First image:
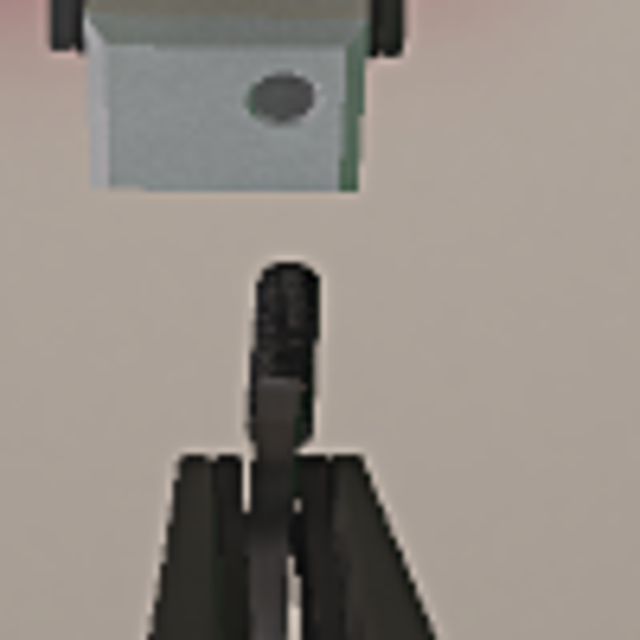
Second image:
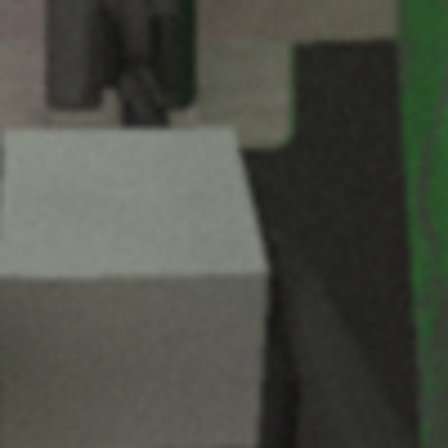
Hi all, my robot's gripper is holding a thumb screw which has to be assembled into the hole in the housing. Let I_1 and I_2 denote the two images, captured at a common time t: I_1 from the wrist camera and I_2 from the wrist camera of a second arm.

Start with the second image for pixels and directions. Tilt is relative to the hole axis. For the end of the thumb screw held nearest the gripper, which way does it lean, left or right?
left
